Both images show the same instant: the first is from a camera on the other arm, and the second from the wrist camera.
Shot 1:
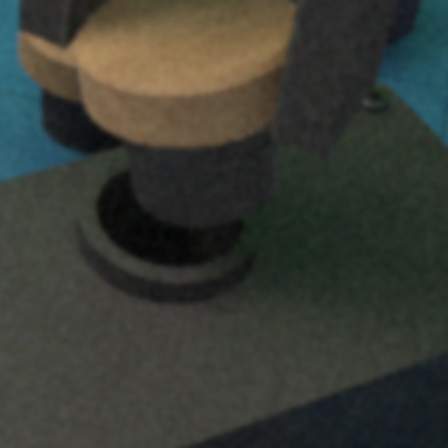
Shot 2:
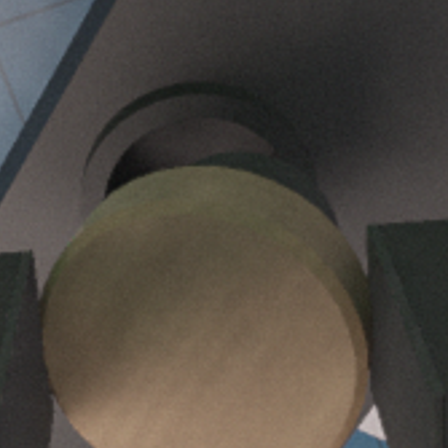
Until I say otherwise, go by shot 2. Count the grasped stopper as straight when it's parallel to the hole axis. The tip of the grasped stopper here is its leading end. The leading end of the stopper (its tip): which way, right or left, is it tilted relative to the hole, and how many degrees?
Right, 14°
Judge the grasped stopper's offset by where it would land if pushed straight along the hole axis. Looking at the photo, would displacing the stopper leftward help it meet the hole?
Yes
